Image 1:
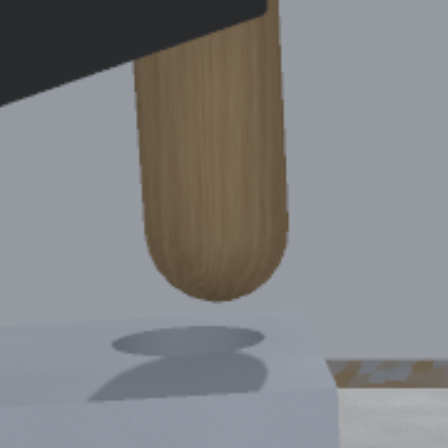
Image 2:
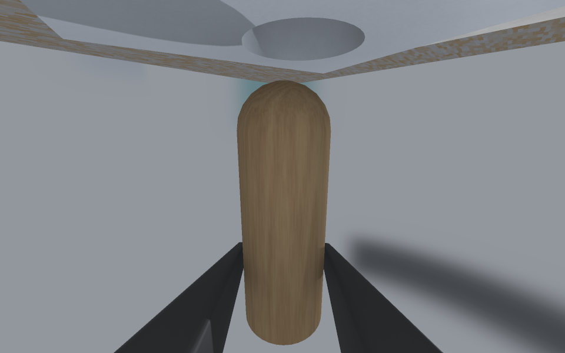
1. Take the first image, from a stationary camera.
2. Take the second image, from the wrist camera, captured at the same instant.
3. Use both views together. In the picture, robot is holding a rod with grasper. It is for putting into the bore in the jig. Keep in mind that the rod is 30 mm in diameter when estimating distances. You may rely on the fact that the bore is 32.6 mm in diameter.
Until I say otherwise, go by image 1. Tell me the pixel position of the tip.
(220, 299)
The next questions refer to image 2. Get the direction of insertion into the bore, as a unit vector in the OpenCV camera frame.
[0.00, -0.97, -0.25]
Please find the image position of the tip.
(283, 81)
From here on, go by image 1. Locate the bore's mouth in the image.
(188, 340)
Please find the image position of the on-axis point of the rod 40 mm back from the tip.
(209, 102)
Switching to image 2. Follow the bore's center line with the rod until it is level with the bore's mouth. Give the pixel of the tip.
(283, 51)
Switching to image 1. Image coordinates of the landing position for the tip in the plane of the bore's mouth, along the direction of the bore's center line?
(223, 339)
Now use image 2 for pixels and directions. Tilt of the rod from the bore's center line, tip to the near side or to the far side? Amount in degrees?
0°
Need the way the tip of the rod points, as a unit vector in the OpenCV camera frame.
[0.00, -0.97, -0.25]
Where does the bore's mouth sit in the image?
(301, 44)
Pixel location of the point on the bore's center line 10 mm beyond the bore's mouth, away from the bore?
(300, 83)
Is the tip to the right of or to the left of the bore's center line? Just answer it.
left
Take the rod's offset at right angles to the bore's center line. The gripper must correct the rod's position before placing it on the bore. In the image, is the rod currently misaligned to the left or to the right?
To the left
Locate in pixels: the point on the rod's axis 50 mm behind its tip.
(283, 229)
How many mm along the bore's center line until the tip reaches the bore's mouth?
8.6 mm
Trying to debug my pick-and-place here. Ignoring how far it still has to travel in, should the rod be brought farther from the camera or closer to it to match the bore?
Closer
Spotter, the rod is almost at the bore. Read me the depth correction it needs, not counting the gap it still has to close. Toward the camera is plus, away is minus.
+5.5 mm
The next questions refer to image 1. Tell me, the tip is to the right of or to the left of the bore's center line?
right
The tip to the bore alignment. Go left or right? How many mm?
left, 7.3 mm
